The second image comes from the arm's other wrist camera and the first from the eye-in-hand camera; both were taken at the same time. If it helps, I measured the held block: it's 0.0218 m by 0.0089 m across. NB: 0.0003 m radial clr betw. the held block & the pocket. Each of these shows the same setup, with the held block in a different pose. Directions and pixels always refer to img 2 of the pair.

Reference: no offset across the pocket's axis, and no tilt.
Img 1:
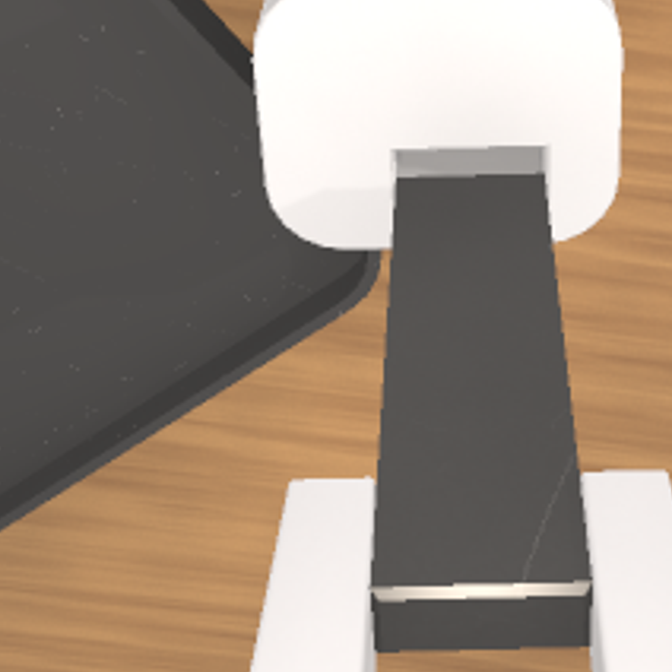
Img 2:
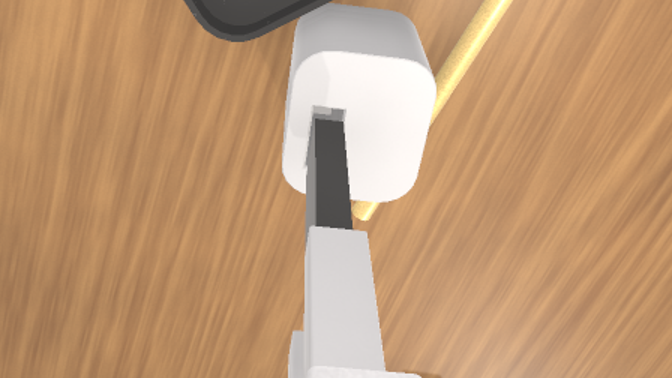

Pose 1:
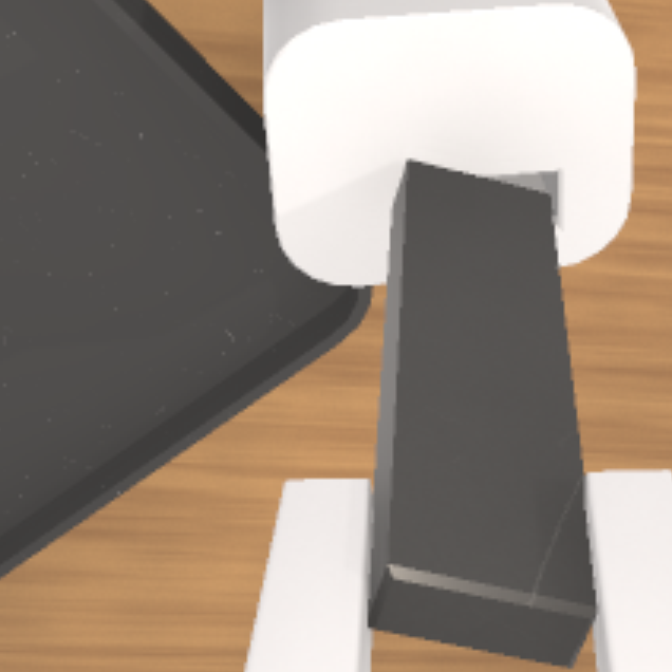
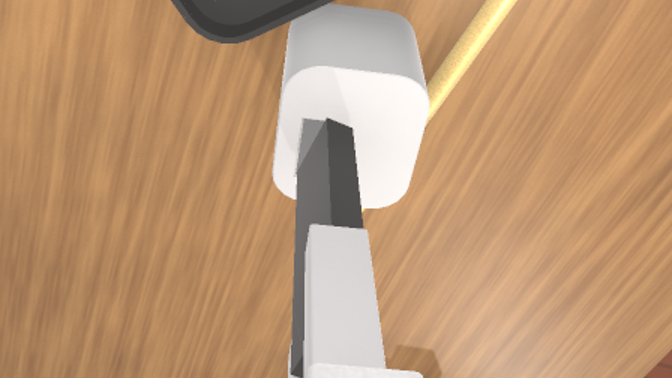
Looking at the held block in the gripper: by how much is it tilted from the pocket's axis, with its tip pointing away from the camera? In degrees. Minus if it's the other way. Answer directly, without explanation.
6.2
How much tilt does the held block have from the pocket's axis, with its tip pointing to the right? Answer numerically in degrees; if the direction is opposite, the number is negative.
-1.3
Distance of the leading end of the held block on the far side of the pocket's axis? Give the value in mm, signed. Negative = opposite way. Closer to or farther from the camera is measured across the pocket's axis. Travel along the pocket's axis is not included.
-2
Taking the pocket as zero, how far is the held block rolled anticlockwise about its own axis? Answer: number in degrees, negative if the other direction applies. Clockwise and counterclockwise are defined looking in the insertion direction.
-17.7
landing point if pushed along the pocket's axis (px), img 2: (324, 146)
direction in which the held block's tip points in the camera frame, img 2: [-0.01, -0.45, 0.89]
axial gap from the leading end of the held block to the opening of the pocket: 1 mm

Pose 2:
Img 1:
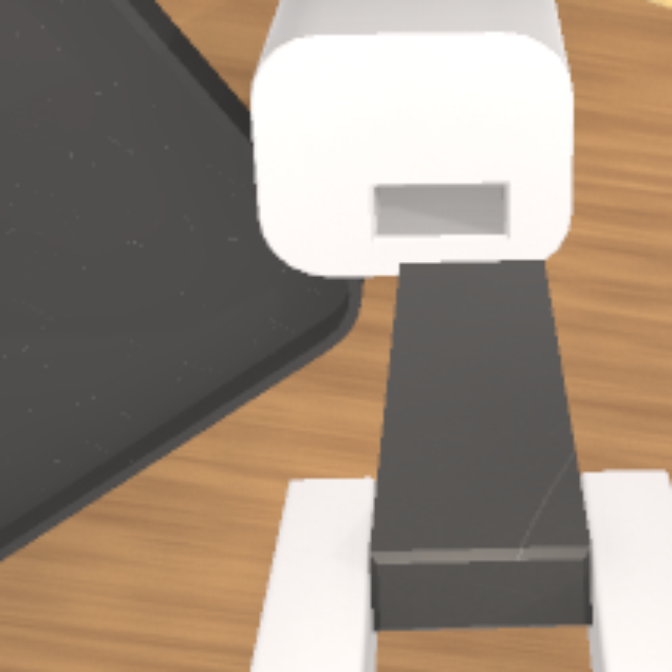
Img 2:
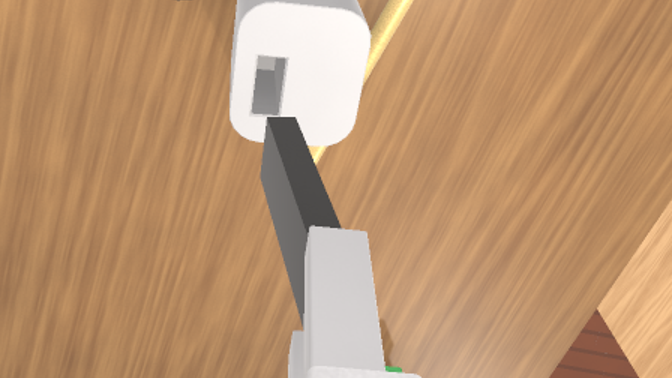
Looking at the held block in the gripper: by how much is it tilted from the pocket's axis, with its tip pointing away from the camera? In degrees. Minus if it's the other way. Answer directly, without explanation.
-1.4
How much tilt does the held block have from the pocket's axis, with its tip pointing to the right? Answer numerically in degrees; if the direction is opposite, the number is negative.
-8.2
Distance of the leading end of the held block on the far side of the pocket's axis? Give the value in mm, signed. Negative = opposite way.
6
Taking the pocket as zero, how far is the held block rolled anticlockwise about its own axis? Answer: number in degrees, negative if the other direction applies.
0.7
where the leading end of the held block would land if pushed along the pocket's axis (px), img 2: (273, 101)
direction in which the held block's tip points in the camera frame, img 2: [-0.24, -0.46, 0.85]
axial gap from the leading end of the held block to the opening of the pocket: 29 mm
